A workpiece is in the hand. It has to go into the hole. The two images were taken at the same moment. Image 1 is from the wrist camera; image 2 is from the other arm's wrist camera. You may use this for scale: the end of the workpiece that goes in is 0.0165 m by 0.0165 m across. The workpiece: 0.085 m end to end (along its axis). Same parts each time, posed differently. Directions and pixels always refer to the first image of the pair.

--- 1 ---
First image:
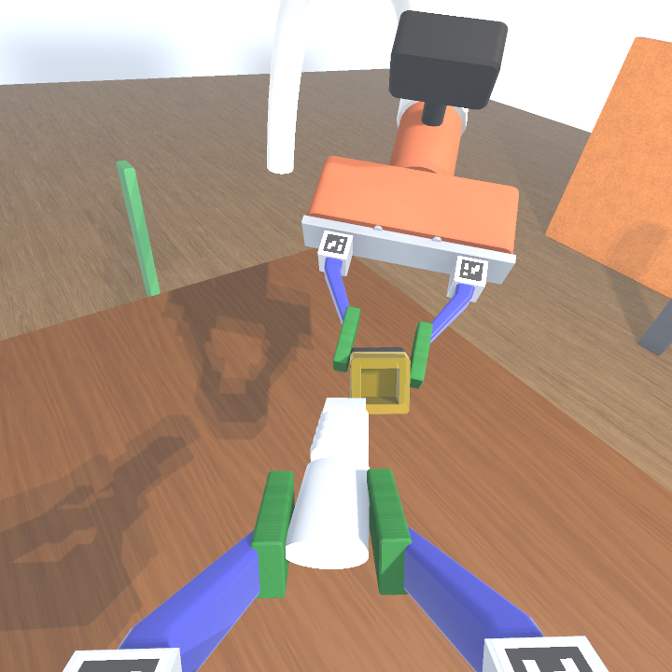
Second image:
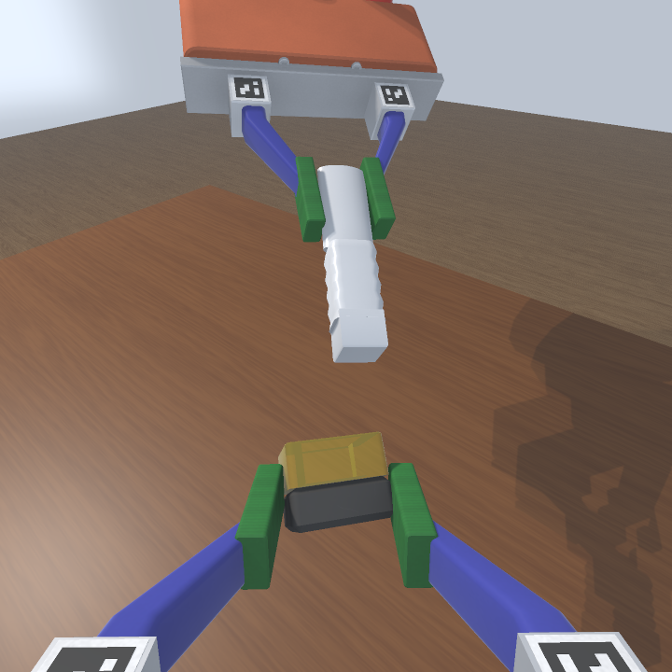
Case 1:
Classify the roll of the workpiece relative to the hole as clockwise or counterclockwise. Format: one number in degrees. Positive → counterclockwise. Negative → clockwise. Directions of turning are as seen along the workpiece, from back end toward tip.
0
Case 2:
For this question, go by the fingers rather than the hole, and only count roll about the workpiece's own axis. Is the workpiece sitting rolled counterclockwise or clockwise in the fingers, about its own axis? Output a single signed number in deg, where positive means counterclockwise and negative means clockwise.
0
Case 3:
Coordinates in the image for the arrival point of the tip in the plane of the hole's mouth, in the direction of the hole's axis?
(345, 391)

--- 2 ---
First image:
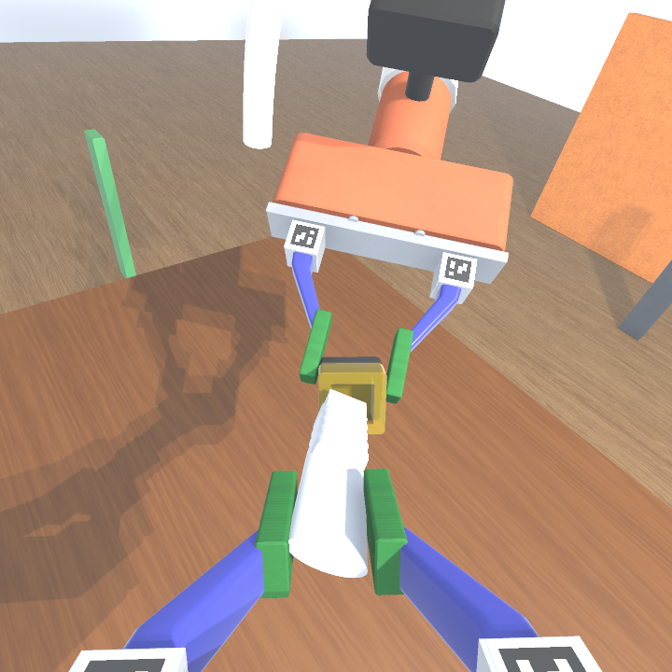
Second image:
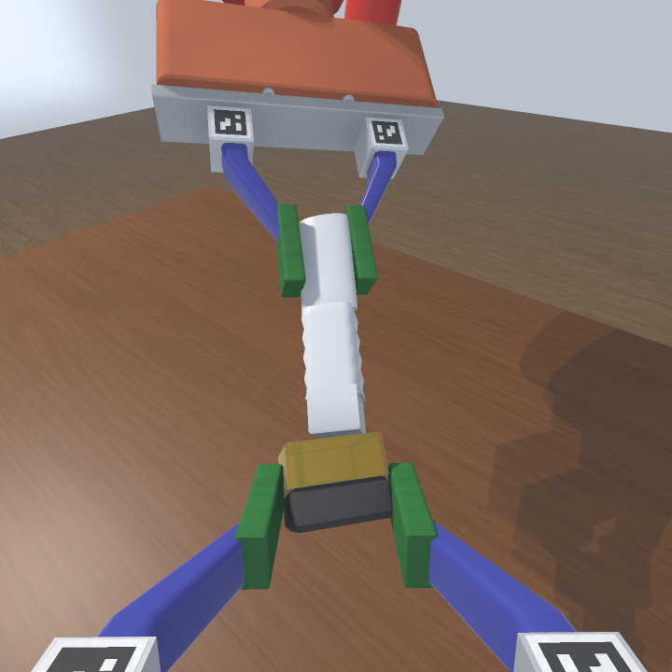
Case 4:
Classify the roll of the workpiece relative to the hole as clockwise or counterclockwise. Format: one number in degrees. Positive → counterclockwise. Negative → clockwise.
-22
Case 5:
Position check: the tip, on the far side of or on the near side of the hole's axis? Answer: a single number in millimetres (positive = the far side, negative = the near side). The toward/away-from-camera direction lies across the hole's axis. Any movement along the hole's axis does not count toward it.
1.5
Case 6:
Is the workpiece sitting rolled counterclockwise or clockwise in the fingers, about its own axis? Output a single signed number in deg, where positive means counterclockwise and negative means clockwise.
-23
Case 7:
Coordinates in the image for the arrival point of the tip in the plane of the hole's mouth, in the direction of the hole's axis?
(340, 408)

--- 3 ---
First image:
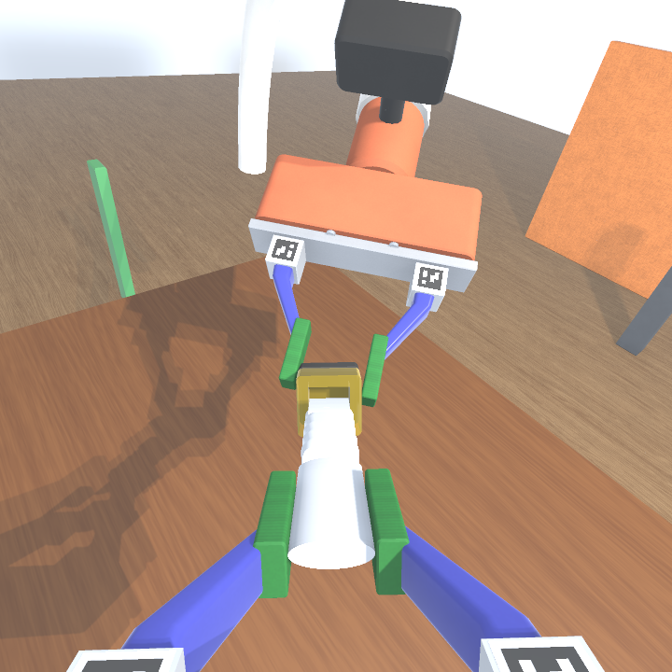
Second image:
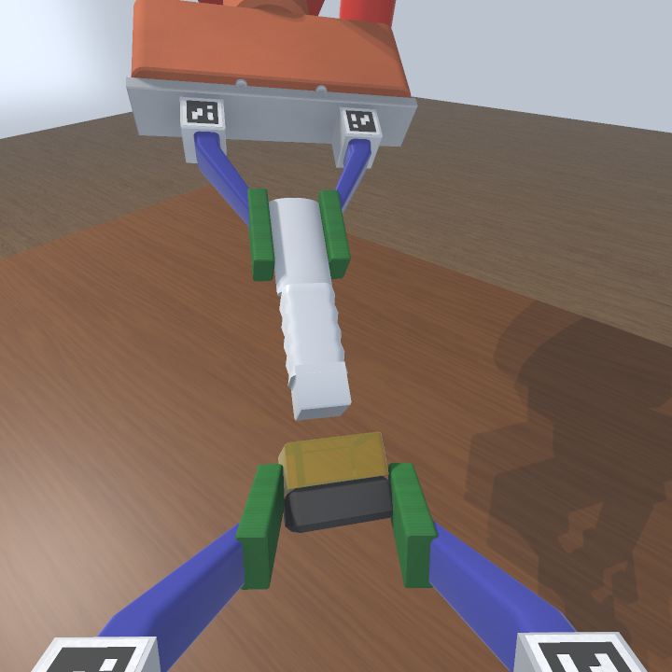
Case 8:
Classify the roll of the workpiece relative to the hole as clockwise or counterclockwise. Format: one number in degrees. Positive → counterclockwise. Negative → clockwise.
0
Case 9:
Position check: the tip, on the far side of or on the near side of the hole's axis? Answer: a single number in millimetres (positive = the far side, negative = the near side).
0.0
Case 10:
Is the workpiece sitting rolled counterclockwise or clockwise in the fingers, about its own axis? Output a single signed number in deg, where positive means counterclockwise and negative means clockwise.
0
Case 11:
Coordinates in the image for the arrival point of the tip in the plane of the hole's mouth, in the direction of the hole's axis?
(329, 406)

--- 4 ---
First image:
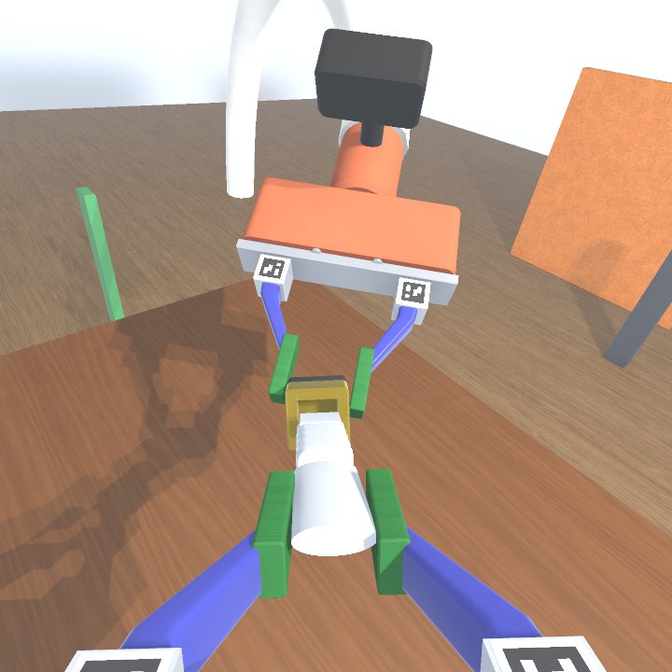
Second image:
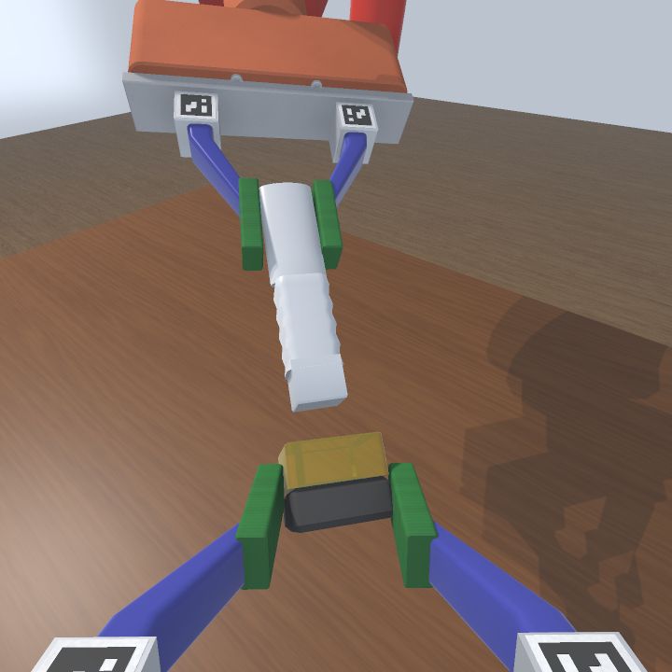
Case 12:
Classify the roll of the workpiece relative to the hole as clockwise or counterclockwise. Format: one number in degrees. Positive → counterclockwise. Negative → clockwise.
-1
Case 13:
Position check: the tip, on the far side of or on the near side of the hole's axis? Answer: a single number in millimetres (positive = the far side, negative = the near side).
0.4
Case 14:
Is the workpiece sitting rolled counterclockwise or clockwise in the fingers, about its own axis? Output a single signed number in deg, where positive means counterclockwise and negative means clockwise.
0
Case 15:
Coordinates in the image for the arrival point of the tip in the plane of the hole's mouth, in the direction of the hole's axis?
(319, 420)

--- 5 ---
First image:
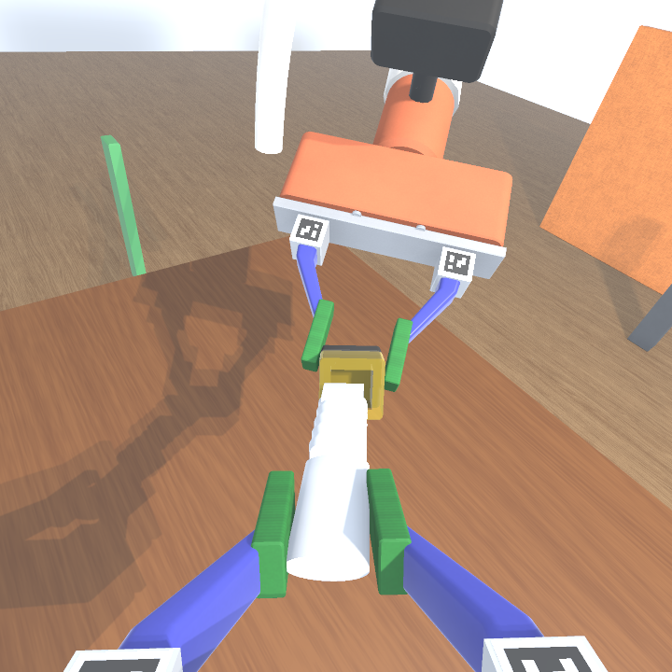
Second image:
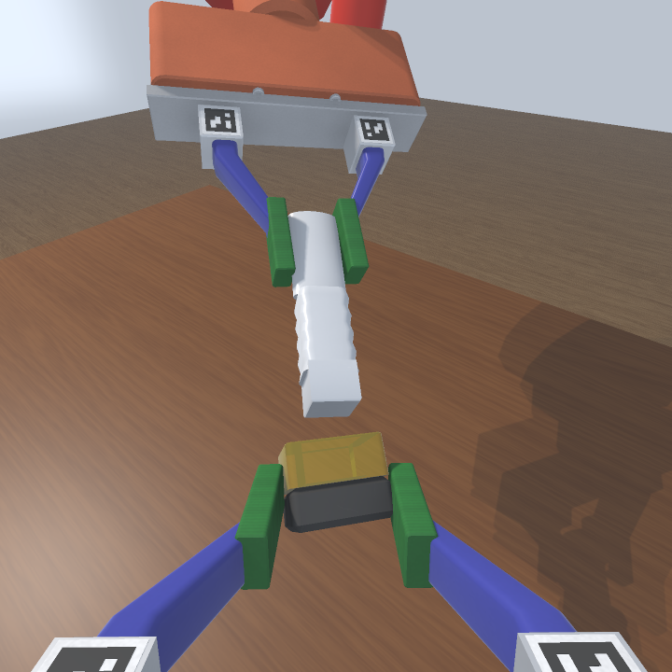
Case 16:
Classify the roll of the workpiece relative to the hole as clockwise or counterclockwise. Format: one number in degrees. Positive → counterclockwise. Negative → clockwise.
2
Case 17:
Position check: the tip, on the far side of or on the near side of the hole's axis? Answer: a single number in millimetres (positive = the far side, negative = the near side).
0.0
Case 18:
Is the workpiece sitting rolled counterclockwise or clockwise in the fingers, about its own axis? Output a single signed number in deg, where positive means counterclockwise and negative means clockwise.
0
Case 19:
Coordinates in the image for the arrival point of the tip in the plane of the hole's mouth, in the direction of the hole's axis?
(343, 390)

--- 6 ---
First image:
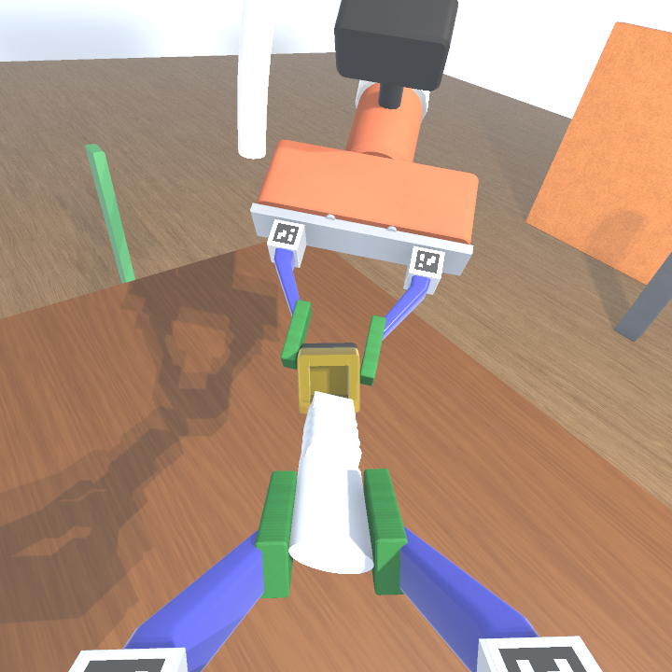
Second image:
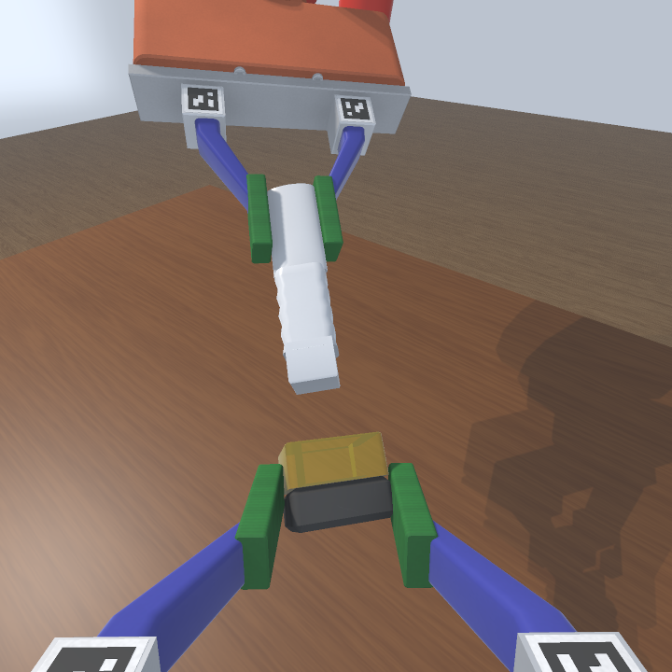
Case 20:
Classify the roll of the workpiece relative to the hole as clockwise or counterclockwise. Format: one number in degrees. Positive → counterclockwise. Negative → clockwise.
-15
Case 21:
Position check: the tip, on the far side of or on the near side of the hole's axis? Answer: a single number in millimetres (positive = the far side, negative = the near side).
4.6
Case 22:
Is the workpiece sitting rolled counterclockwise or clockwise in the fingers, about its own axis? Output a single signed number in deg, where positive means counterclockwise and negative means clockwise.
-15
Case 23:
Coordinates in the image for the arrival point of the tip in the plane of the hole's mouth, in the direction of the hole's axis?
(329, 394)
